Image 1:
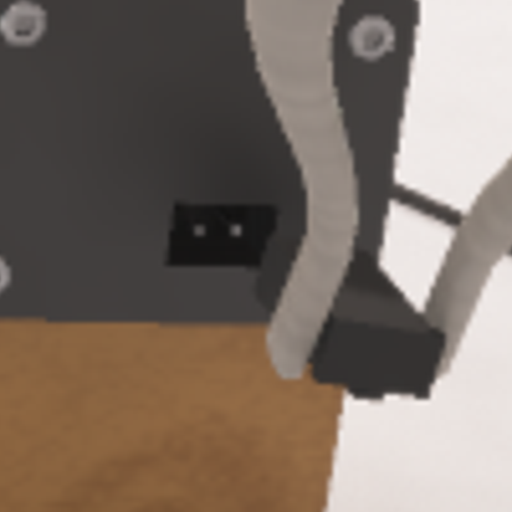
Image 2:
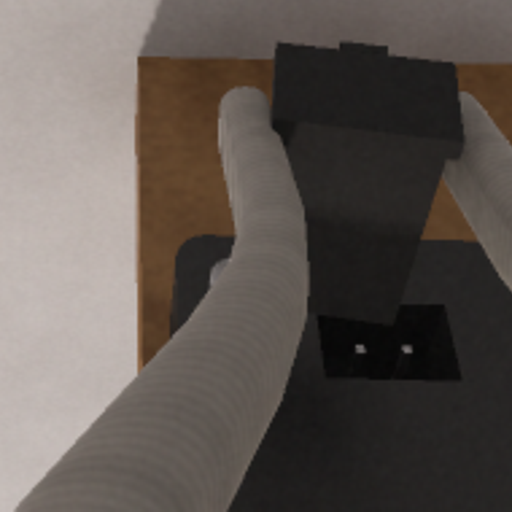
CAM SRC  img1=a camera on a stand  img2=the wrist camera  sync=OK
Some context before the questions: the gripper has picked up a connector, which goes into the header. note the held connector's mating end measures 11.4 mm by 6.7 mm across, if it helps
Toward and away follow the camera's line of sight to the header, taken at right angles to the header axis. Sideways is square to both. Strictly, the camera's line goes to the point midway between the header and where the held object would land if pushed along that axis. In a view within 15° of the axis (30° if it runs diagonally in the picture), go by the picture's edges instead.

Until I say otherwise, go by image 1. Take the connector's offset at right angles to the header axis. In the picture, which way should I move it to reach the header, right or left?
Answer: left
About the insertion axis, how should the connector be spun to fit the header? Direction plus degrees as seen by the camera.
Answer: CCW 7.6°
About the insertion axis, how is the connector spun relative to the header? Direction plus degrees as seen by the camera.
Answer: CW 7.6°
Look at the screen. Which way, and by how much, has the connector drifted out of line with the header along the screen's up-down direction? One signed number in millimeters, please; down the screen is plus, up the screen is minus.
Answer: +1 mm
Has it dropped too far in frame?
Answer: Yes
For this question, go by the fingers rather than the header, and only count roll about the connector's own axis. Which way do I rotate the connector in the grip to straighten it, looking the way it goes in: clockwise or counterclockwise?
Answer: counterclockwise
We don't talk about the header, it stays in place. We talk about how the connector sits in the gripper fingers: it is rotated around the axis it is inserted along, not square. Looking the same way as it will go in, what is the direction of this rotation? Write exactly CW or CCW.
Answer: CW
